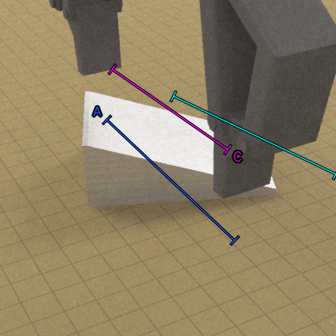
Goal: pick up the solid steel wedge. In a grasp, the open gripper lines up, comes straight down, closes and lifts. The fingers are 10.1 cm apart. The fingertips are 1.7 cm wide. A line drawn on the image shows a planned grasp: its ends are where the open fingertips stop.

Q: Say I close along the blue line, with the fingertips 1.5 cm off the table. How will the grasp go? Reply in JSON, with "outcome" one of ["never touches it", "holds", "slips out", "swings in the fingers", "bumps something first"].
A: {"outcome": "bumps something first"}
